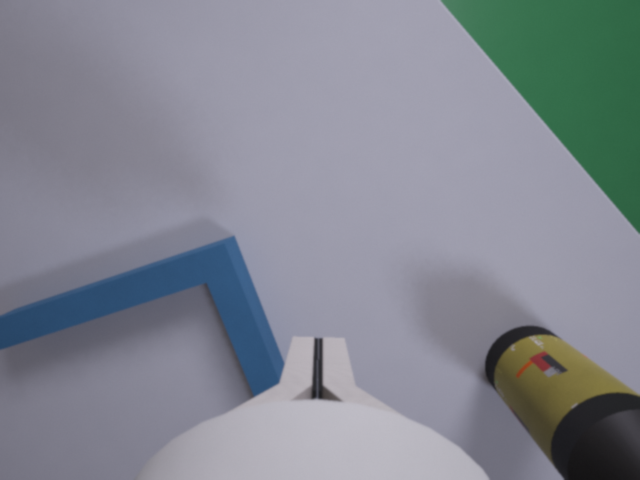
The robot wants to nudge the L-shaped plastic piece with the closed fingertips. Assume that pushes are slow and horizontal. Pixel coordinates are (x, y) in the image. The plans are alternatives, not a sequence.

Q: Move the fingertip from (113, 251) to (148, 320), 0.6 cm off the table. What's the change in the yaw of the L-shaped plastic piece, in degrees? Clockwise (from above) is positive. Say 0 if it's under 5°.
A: -11

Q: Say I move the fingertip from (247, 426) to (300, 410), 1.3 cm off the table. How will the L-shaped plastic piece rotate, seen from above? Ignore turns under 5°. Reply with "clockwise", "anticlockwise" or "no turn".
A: anticlockwise

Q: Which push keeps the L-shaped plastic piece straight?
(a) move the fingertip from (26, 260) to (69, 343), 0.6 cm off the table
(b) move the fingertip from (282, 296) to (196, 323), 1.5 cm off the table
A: (b)

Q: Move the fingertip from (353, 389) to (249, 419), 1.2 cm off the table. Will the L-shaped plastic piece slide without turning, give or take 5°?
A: No.

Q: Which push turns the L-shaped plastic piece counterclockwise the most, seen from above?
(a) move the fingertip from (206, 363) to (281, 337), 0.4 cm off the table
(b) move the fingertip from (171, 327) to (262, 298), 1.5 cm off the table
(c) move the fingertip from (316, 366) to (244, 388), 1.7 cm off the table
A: (a)

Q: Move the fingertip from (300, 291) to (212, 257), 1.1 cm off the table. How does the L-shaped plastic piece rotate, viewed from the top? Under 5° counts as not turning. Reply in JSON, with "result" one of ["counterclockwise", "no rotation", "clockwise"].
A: {"result": "counterclockwise"}
